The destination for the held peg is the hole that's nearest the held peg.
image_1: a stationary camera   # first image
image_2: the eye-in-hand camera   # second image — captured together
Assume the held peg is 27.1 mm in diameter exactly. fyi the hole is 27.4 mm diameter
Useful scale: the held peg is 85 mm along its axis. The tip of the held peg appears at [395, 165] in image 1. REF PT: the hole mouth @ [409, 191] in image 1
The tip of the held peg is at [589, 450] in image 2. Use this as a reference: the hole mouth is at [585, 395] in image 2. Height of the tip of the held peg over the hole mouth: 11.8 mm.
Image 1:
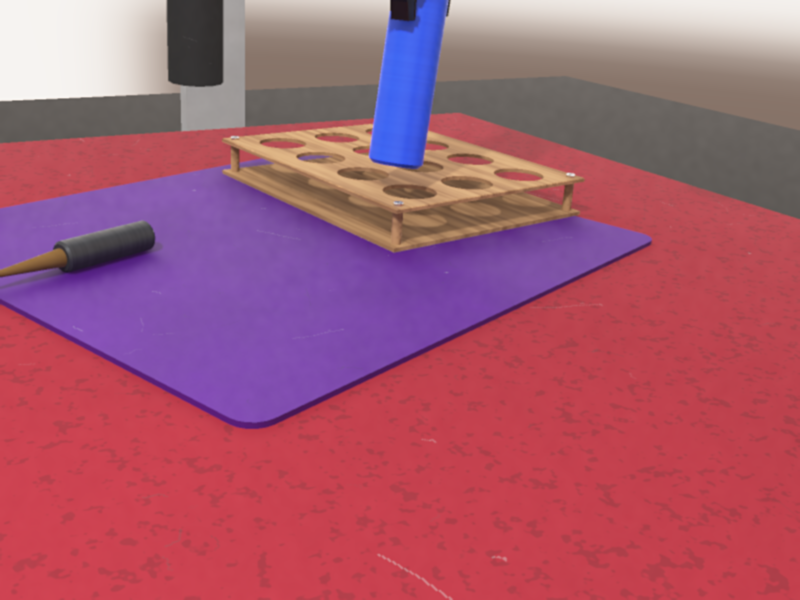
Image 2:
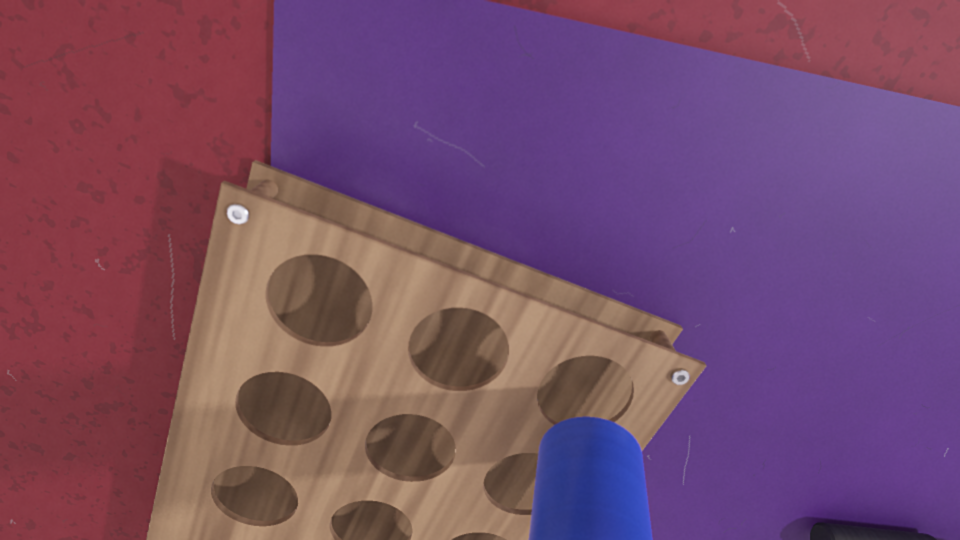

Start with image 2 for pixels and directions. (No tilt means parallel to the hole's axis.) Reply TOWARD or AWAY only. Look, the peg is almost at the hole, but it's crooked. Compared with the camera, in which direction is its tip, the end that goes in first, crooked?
AWAY
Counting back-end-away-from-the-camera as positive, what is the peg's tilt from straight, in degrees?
-3 degrees
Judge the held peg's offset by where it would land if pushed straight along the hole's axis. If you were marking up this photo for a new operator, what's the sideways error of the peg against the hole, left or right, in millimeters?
Left, 2.7 mm
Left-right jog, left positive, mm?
-2.7 mm
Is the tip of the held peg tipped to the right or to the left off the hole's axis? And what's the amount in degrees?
10° right
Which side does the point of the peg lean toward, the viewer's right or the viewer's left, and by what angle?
The viewer's right, 10°
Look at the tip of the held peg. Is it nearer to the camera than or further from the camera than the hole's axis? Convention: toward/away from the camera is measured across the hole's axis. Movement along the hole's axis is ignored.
Further
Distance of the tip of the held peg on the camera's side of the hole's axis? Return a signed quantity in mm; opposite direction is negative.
-8.8
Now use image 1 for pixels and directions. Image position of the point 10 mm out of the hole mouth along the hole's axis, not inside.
[411, 171]
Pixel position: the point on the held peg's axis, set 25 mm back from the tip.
[402, 114]
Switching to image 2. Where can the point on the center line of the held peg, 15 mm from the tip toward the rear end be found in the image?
[589, 495]
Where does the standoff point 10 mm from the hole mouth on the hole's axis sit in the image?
[592, 420]
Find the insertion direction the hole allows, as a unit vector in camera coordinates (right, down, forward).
[0.00, -0.44, 0.90]
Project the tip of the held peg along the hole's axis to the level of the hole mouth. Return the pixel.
[582, 420]
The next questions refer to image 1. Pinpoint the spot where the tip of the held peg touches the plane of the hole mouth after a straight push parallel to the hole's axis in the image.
[393, 188]
